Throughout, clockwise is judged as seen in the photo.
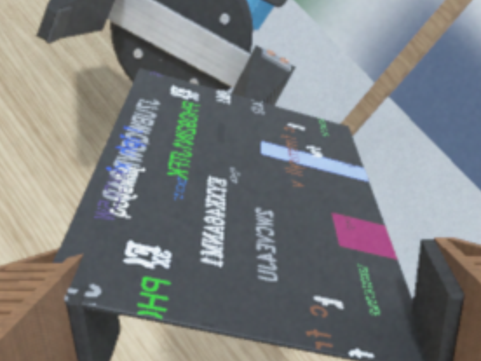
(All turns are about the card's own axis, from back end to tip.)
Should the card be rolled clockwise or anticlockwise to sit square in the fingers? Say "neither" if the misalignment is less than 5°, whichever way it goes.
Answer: Anticlockwise
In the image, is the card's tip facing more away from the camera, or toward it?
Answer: Away
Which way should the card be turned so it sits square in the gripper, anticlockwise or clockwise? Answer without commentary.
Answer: Anticlockwise
